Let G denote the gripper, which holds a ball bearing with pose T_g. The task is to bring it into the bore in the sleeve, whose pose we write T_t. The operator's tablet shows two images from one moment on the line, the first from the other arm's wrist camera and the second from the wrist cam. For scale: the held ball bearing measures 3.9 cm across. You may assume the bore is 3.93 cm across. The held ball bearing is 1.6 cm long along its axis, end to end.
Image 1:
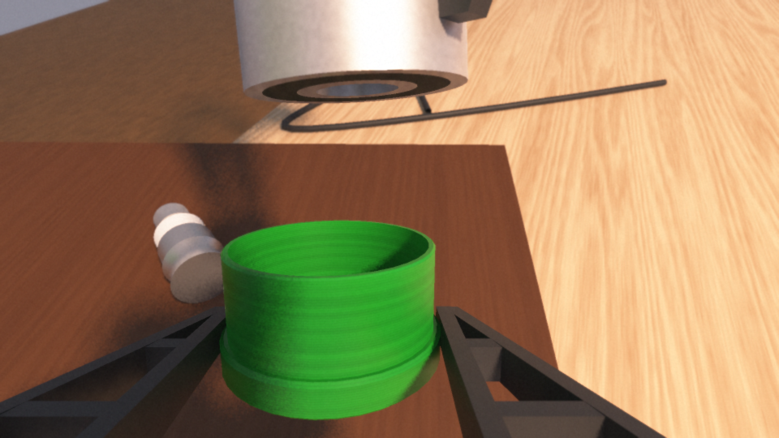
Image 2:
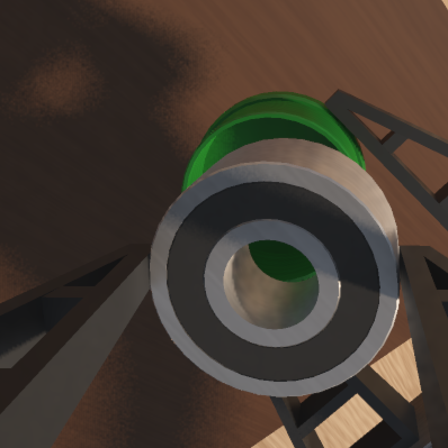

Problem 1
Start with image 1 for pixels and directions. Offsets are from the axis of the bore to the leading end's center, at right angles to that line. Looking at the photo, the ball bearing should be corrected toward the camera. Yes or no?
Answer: No

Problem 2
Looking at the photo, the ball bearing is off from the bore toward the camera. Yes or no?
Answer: Yes

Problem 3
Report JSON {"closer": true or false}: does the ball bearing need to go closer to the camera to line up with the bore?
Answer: {"closer": false}

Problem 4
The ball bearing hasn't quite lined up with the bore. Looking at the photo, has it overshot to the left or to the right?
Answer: It has overshot to the right.

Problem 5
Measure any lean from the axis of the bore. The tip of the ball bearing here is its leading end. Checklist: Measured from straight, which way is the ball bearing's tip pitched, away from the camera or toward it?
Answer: The tip is pitched 3.3° toward the camera.

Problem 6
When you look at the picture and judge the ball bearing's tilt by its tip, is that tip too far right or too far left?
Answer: The tip is too far right.

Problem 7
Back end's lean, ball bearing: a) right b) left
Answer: b
